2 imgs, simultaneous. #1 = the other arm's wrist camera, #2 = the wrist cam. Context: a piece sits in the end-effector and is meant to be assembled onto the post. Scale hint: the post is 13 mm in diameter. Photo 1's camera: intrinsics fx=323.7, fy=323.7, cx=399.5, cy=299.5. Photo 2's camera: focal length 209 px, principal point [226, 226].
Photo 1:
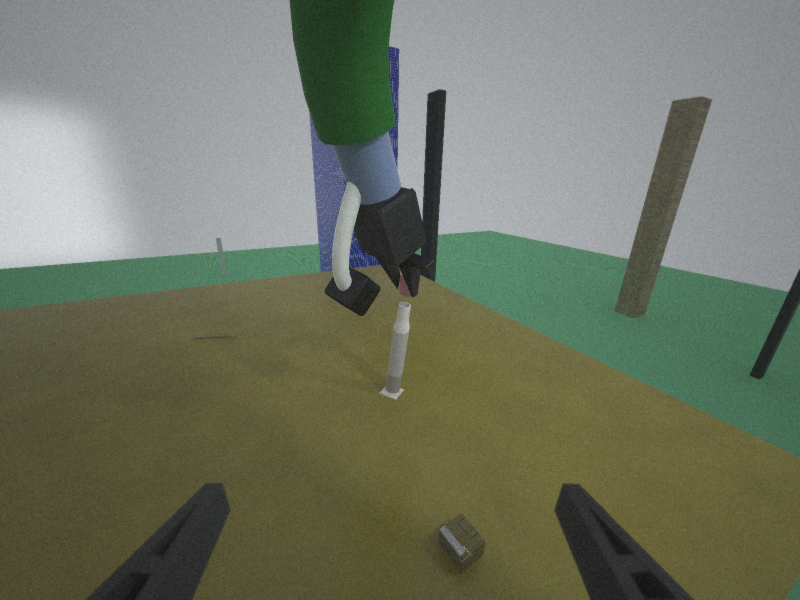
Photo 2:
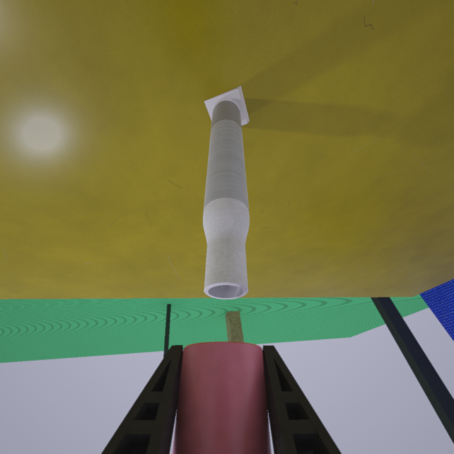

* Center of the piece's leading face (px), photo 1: [407, 292]
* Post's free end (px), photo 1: [404, 304]
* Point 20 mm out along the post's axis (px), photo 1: [407, 287]
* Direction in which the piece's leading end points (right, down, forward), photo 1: [-0.12, 0.91, 0.40]
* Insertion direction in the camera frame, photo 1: [-0.13, 0.91, 0.40]
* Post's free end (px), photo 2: [226, 292]
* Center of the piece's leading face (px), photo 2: [222, 348]
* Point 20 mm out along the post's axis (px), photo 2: [225, 374]
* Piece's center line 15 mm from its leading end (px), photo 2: [222, 430]
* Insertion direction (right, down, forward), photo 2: [0.00, -0.79, 0.61]
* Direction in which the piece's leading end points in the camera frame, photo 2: [0.00, -0.79, 0.61]
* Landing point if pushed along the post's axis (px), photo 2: [223, 292]
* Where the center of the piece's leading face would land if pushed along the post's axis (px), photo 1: [405, 305]
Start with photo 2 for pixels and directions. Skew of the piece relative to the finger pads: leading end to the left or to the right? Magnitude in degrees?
0.0 deg
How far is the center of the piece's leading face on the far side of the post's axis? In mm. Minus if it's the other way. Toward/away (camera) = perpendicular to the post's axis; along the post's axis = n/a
0.0
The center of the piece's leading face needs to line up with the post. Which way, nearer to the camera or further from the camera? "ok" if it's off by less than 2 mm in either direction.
ok
